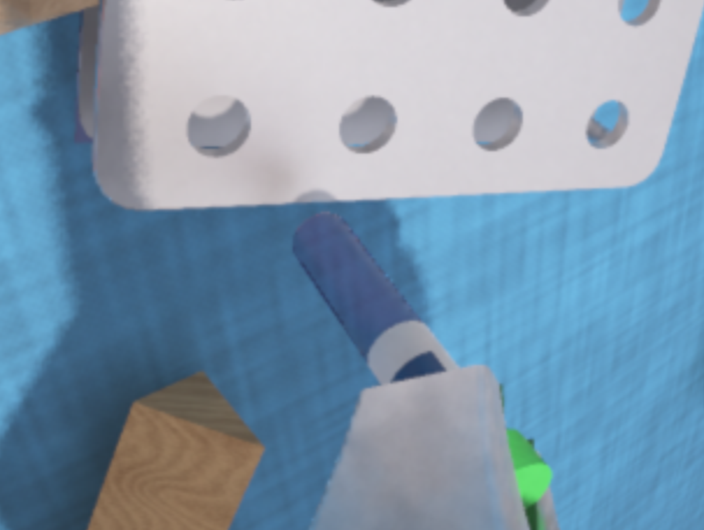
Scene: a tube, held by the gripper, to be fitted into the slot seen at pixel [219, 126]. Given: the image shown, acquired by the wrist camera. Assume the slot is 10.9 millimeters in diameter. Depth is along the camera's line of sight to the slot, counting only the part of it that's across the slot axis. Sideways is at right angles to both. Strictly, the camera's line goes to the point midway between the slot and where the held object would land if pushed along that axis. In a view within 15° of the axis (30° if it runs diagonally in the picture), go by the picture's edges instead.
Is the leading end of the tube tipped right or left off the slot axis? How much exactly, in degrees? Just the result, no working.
0°
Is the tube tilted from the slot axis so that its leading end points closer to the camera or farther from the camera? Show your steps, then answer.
Leading end at [318, 235]
30 mm back along its center line: [404, 356]
If it were straight, that would be at [392, 339]
The difference has a component of 22.2 px farther from the camera
At about 5.06 px/mm, that's 22.2 / 5.06 = 4.4 mm
Its back end leans asin(4.4 / 30) = 8° that way, so its leading end points closer to the camera
Answer: closer
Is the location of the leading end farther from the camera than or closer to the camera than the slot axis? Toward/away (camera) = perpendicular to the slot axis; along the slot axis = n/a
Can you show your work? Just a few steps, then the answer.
Leading end at [318, 235], slot at [219, 126]
Gap along the axis ≈ 10.7 mm
Pushed straight in, it lands at [297, 206]
Its miss has a component of 109.6 px farther from the camera
Scale that way ≈ 5.16 px/mm
Offset = 109.6 / 5.16 = 21.2 mm
Answer: farther
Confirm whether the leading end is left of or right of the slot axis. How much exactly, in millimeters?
right, 3.7 mm
